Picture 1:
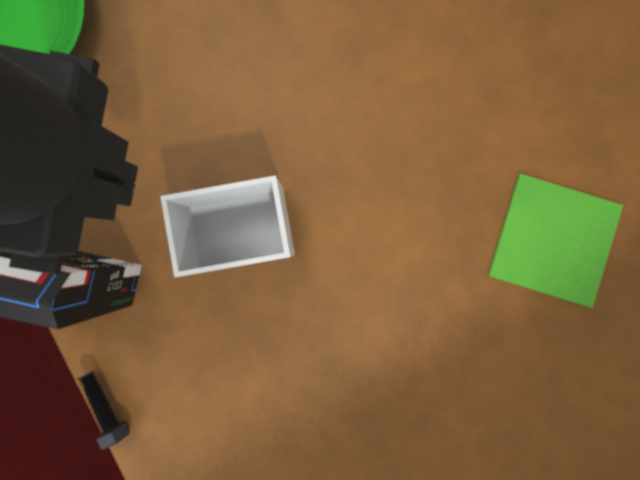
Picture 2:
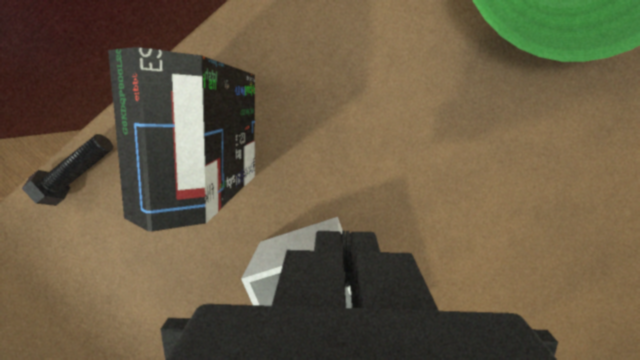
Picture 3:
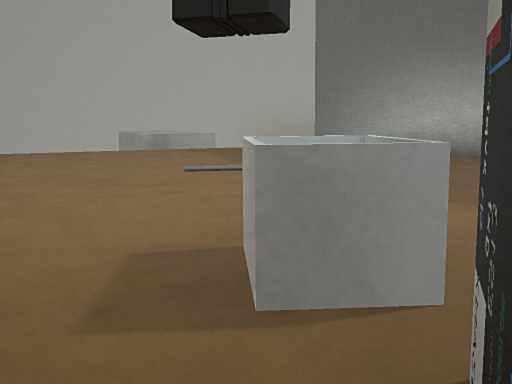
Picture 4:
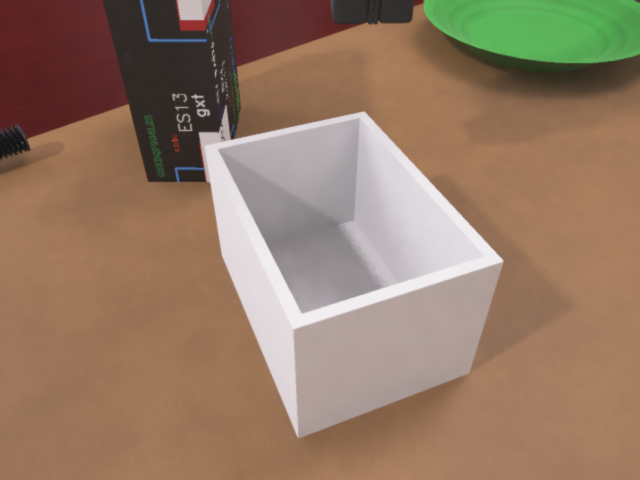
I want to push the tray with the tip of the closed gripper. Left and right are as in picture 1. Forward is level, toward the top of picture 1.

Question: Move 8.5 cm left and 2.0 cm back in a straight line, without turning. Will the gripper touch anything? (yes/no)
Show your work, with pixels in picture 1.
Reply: Path of the gripper's tip: [119, 183] to [3, 210]
Height above the table: 9.4 cm to 9.4 cm
Nothing is in the way.
Answer: no
